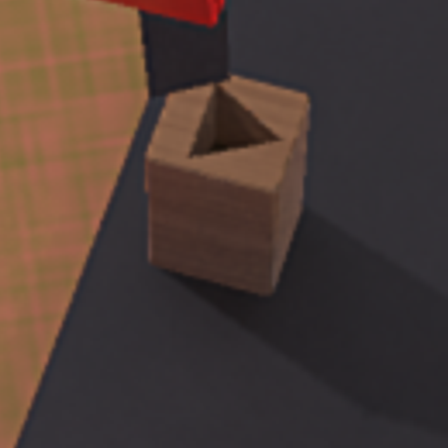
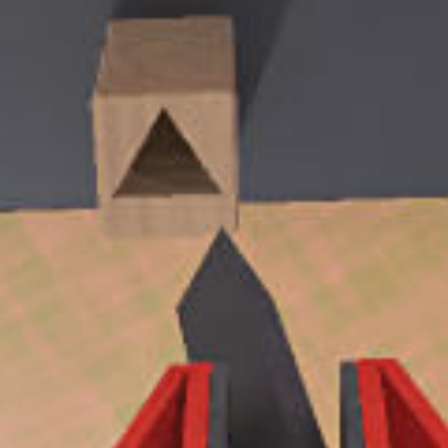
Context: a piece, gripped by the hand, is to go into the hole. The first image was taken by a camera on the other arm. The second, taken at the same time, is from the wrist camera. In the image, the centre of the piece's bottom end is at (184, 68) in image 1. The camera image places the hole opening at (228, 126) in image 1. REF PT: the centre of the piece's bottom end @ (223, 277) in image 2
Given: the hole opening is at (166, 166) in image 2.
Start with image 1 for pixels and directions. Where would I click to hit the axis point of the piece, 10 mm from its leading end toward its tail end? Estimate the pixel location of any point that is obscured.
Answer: (180, 30)
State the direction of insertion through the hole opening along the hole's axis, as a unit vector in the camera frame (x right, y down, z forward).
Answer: [0.05, 0.47, 0.88]
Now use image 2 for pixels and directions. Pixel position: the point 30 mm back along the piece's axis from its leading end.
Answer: (270, 430)
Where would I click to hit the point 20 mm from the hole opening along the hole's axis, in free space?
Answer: (159, 241)
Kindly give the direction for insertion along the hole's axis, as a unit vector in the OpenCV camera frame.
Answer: [-0.02, -0.33, 0.94]
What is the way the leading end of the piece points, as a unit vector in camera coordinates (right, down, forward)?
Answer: [-0.16, -0.33, 0.93]
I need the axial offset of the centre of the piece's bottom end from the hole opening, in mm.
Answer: 20.5 mm
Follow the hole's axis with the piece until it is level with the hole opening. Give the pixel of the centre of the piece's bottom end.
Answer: (224, 197)
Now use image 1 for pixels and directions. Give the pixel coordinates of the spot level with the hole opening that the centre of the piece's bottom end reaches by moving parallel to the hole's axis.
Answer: (184, 158)
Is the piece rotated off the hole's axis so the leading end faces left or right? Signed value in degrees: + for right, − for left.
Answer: 2.2
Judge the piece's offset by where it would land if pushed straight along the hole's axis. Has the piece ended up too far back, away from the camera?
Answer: No
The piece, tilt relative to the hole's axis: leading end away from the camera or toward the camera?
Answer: away
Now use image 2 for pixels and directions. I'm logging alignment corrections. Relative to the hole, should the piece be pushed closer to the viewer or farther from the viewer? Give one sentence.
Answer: It should be pushed closer to the viewer.
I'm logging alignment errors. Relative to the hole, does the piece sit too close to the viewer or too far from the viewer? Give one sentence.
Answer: It sits too far from the viewer.
